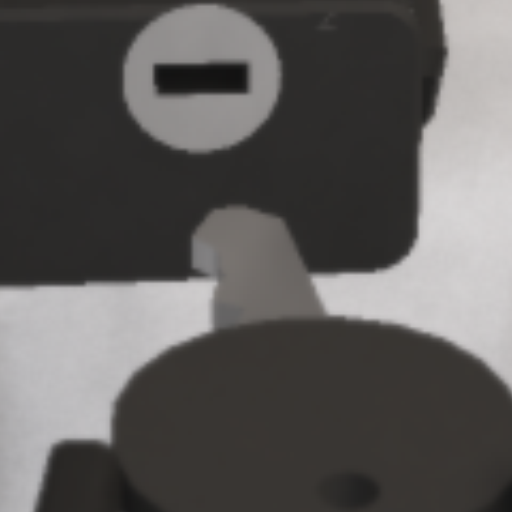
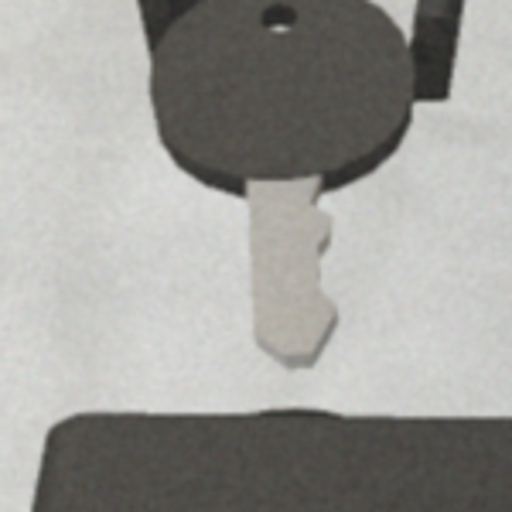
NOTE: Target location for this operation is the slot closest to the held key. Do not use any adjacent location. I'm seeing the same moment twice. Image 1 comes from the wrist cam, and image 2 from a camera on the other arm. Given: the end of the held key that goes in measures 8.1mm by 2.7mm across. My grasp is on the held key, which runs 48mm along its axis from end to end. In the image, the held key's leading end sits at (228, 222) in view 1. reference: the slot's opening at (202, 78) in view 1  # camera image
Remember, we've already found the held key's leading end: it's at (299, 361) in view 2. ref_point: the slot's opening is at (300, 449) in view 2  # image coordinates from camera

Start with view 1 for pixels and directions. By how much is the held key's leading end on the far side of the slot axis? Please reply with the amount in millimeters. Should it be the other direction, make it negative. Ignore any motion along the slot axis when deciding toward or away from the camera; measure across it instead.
+7.9
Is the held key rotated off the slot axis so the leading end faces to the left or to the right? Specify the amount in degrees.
6.8° left
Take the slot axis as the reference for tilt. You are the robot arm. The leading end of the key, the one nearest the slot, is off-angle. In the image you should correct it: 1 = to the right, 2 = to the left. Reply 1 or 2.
1
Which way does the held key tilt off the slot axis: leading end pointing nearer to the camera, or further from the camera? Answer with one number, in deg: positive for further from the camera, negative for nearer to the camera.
-0.9
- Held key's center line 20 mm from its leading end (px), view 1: (276, 340)
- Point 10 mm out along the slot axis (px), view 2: (308, 345)
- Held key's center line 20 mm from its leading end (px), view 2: (289, 189)
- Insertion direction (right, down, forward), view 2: [-0.01, 0.78, -0.62]
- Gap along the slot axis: 13.0 mm
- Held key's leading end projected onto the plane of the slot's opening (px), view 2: (288, 492)
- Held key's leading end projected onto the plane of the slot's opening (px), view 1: (219, 158)
